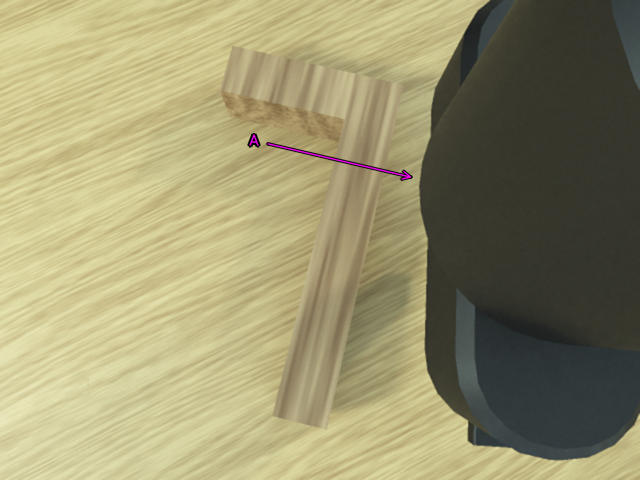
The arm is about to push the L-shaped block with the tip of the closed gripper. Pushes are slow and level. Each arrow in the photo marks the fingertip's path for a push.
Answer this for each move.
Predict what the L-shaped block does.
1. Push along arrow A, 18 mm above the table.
It slides, and turns clockwise by about 25° (seen from above).
